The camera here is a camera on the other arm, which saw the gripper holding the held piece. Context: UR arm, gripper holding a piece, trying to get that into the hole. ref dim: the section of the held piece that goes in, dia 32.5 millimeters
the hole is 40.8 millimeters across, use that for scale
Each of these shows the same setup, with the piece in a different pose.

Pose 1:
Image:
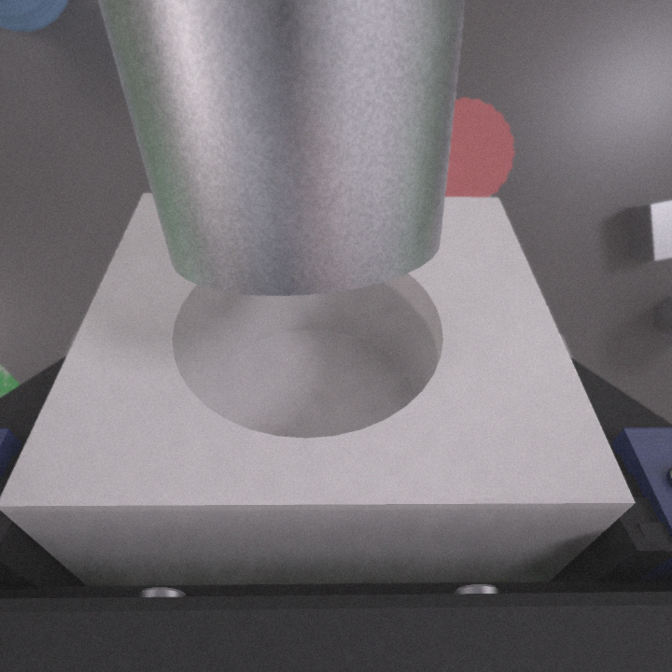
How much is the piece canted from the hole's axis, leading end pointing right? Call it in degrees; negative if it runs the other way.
3.2
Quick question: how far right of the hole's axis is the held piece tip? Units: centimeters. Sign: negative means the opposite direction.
-0.01
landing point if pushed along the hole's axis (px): (309, 335)
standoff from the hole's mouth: 1.69 cm

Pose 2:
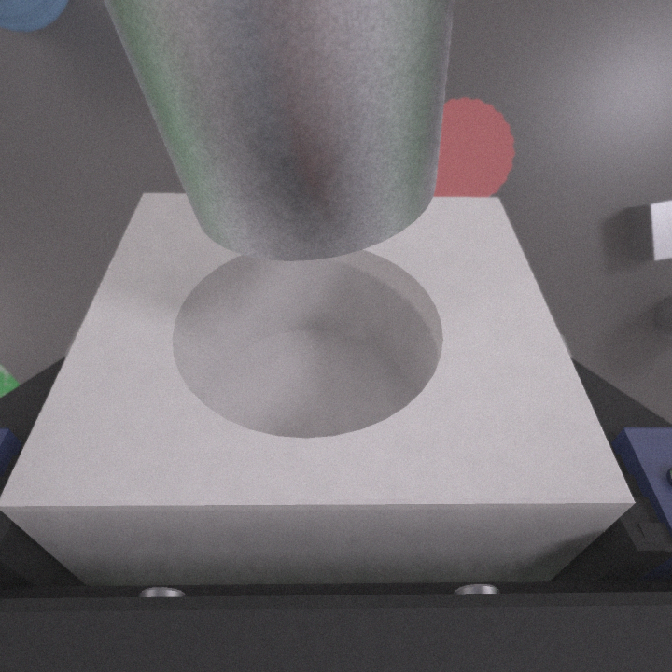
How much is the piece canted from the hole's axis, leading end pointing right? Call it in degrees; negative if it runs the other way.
7.4
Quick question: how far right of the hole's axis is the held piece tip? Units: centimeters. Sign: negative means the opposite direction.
0.10
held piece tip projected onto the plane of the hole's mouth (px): (315, 289)
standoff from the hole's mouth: 1.86 cm

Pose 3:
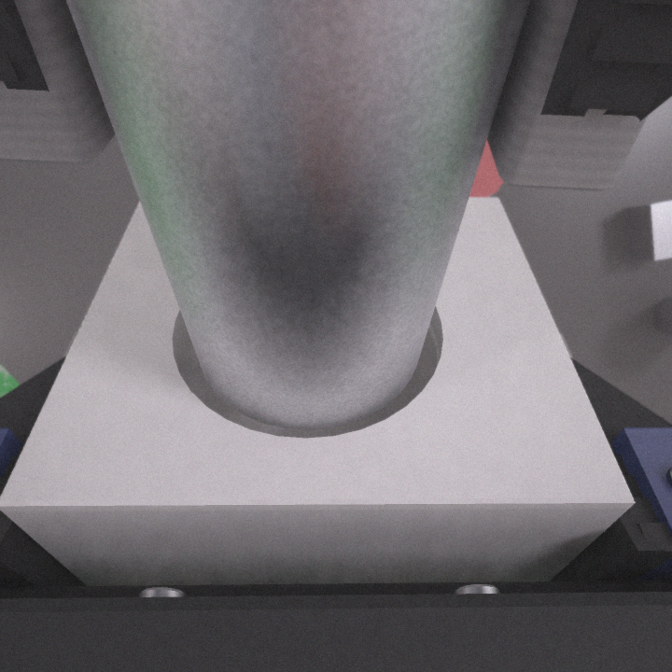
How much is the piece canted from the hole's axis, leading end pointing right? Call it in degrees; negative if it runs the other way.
0.0
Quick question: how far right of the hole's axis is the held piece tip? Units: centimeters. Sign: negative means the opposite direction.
0.01
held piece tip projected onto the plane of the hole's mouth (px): (310, 337)
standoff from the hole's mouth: 0.04 cm

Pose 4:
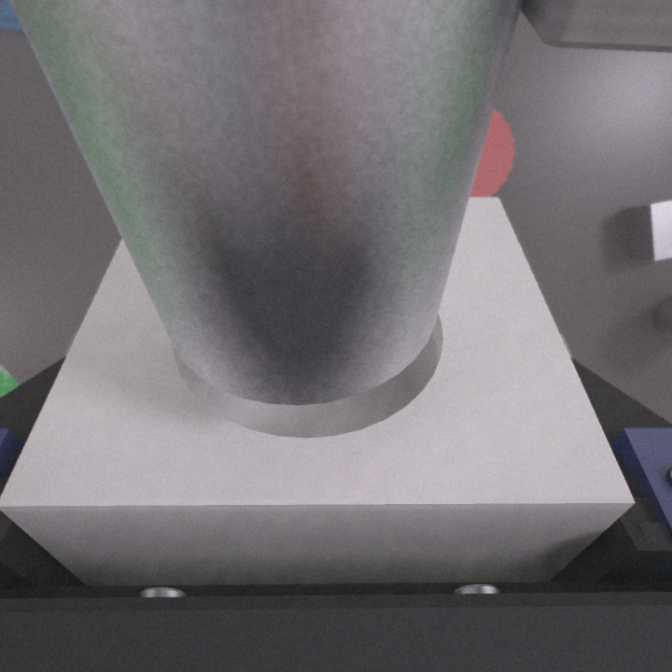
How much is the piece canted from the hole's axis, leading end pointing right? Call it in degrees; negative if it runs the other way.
2.1
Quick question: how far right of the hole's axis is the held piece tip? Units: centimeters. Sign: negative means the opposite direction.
-0.08
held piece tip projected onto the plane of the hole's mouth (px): (305, 363)
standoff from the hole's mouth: 1.32 cm

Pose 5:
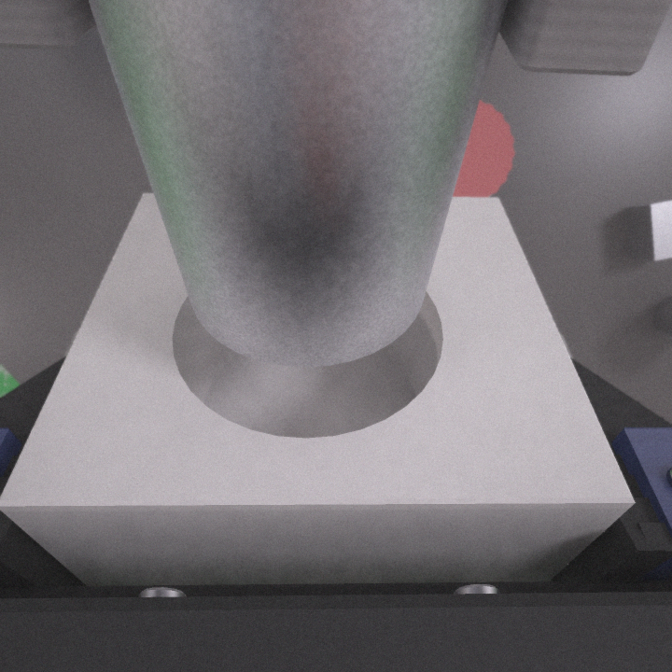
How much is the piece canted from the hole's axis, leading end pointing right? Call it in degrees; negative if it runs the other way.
0.0
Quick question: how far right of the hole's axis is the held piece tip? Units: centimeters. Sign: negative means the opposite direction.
0.00
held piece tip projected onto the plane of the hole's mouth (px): (309, 321)
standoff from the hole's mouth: 0.89 cm

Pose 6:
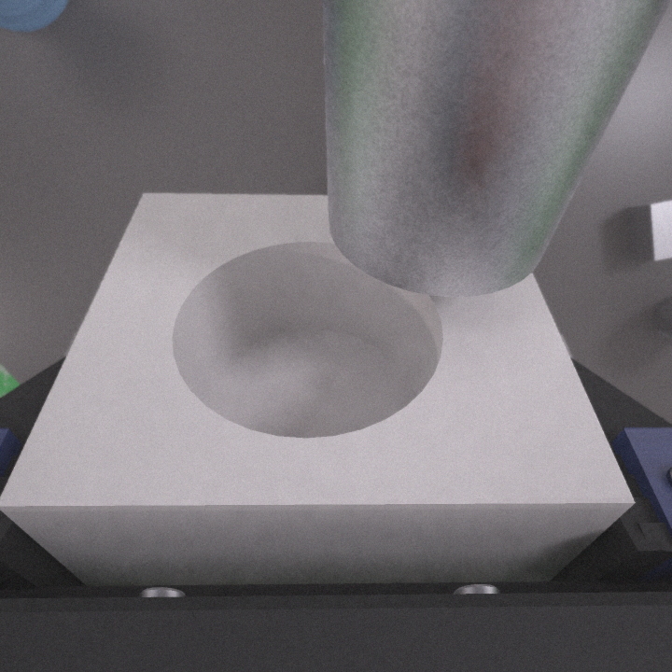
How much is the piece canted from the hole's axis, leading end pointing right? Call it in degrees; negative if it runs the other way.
-0.7
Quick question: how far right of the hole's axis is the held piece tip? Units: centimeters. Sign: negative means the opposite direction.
1.76
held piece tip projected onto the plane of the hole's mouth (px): (423, 277)
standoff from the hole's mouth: 1.05 cm

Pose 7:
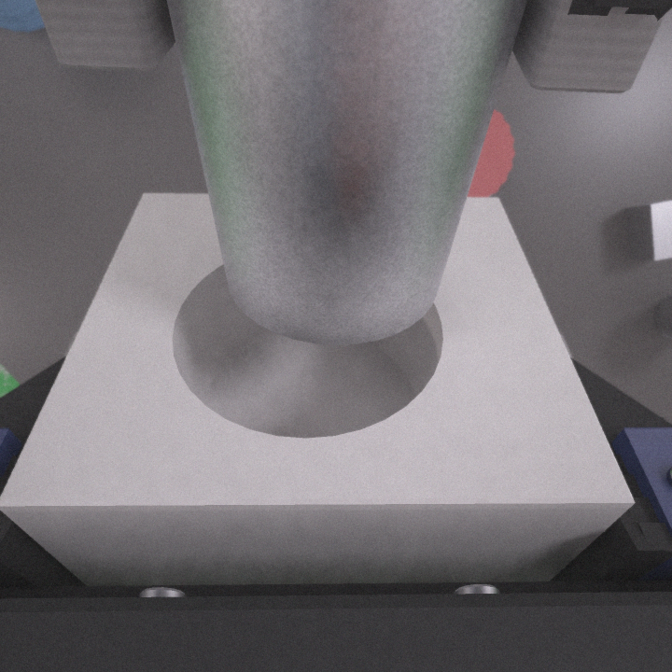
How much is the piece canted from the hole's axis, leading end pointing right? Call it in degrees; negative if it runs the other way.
-0.9
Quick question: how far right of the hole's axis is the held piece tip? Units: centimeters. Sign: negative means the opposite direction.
0.37
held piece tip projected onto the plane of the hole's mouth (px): (332, 293)
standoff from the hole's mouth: 0.50 cm

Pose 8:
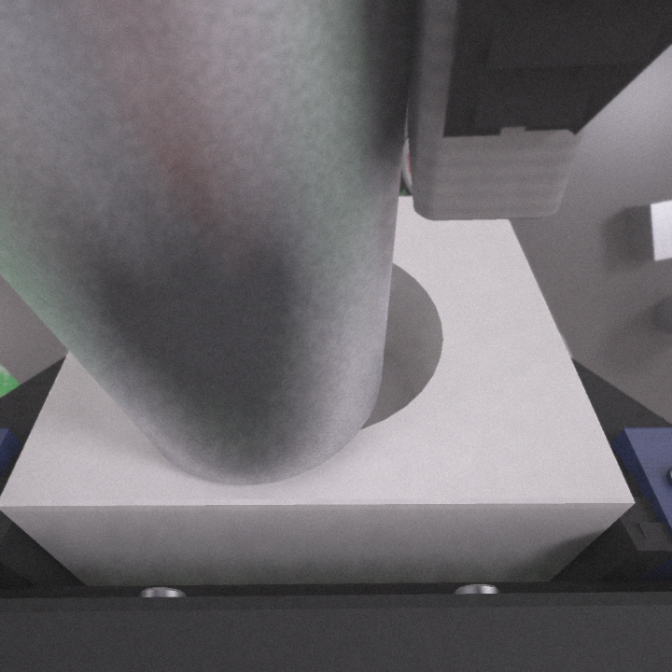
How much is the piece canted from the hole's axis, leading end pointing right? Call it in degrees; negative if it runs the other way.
5.5
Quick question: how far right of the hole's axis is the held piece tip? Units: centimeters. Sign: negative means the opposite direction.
-0.74
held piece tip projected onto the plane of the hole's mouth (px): (262, 378)
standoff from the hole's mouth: 0.18 cm
